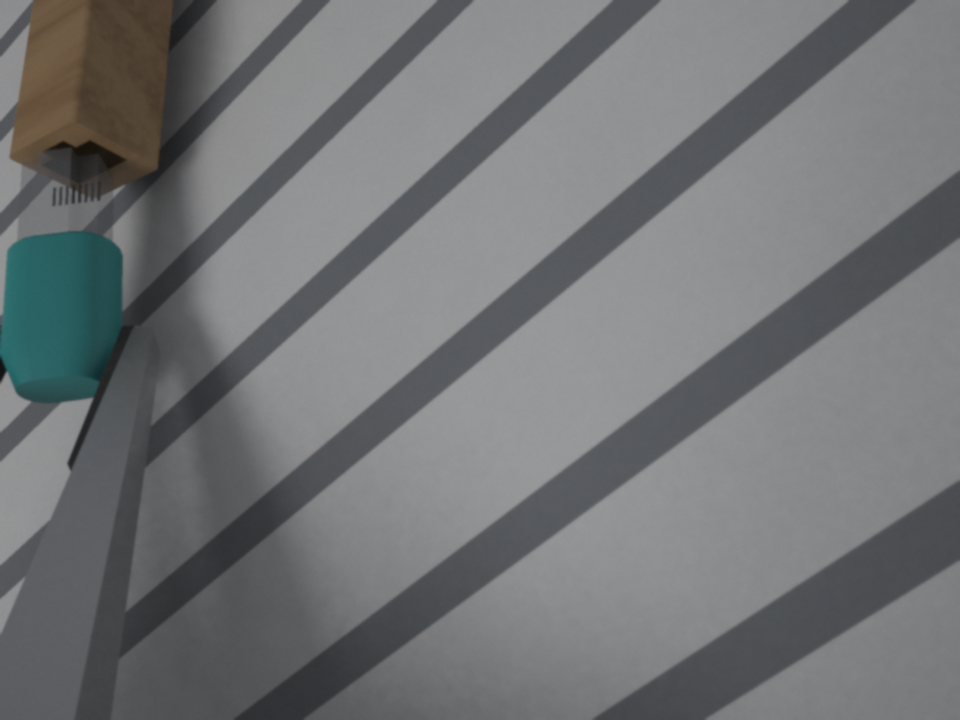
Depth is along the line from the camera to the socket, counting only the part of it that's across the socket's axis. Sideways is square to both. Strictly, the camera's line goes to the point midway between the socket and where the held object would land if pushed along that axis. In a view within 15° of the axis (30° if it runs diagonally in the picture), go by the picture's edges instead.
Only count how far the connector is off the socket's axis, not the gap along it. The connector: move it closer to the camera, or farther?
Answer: Closer
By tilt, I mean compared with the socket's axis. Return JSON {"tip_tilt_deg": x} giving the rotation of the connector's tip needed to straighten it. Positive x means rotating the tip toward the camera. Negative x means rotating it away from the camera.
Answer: {"tip_tilt_deg": 6}
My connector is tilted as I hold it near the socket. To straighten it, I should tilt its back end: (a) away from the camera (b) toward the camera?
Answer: a
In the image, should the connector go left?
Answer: No
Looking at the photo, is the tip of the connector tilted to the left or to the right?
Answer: To the left.
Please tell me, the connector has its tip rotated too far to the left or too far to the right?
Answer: Too far to the left.
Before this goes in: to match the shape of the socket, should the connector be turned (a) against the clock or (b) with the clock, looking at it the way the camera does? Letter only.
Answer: a
